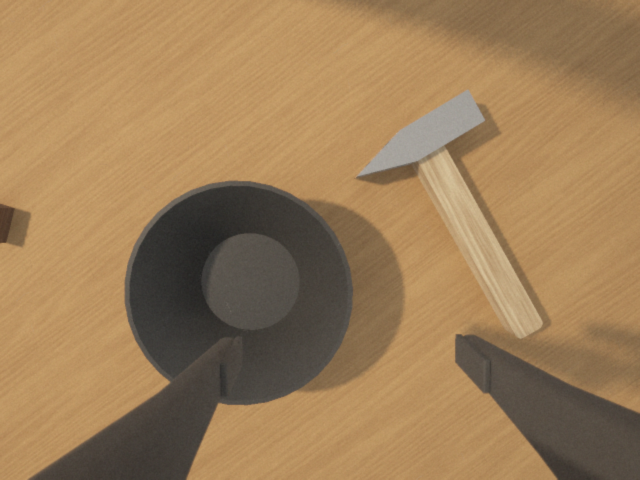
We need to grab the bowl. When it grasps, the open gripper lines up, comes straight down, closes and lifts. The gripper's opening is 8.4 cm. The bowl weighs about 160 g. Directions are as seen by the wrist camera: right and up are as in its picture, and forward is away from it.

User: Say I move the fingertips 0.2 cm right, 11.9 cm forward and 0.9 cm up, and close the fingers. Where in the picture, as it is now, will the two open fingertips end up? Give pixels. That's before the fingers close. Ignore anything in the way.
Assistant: (278, 289) and (399, 288)

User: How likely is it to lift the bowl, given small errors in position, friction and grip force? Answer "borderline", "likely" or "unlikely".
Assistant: unlikely

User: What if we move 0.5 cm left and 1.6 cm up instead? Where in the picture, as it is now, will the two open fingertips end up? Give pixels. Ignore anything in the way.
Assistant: (230, 310) and (442, 307)

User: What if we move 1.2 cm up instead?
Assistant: (242, 319) and (454, 317)

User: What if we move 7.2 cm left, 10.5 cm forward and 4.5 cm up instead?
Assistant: (164, 237) and (292, 236)

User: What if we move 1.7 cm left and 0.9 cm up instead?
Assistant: (199, 326) and (412, 324)

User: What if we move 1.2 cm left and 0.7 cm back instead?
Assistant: (206, 355) and (428, 352)

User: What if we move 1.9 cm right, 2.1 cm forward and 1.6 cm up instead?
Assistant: (293, 300) and (480, 298)
